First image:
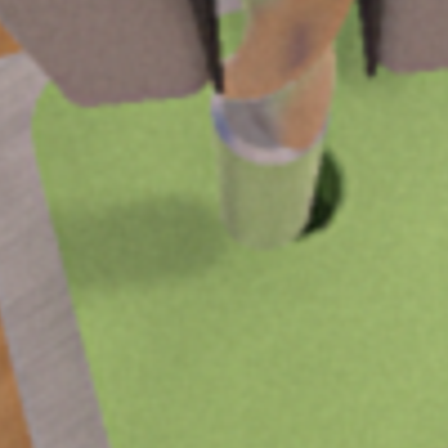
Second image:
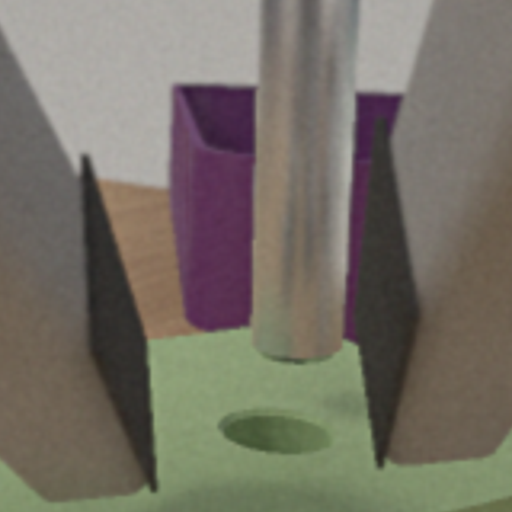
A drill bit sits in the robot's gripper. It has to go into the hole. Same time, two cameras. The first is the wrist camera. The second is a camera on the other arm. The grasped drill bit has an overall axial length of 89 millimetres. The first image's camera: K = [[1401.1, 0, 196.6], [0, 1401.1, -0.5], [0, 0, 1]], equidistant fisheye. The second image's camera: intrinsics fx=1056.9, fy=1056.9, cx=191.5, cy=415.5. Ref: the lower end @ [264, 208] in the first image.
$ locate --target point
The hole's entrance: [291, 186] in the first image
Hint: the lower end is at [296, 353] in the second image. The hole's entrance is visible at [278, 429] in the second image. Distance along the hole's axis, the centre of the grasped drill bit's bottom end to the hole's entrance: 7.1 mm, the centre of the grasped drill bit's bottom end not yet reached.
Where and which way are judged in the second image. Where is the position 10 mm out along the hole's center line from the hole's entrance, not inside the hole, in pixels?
[286, 339]
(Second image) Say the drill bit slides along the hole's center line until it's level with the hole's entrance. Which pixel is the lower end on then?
[290, 414]
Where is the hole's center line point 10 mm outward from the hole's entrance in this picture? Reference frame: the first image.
[289, 163]
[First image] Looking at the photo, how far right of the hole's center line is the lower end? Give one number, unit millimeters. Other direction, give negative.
-2.9
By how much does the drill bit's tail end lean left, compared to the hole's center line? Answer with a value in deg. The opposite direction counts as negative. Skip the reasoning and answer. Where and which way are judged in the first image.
-2.6
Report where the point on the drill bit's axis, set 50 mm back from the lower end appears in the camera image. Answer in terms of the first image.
[273, 65]
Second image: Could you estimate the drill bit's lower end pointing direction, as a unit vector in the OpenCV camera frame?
[0.00, 0.94, 0.35]
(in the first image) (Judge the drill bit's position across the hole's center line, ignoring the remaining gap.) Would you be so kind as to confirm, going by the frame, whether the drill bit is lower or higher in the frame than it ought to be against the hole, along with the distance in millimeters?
Lower, 4.2 mm
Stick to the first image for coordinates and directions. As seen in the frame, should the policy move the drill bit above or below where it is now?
Above
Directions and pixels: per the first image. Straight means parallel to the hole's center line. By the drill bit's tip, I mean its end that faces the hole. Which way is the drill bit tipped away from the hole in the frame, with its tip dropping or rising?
rising
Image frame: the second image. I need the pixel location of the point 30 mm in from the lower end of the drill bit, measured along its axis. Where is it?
[307, 59]
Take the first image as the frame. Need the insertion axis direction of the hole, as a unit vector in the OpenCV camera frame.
[0.08, 0.38, 0.92]
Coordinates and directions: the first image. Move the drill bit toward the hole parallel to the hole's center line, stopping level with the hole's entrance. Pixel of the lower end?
[265, 223]
